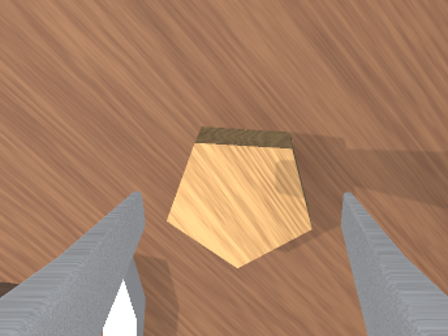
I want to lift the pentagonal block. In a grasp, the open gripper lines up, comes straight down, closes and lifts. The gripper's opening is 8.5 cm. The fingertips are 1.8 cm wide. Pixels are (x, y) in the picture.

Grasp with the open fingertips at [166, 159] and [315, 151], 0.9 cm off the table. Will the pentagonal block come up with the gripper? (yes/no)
yes
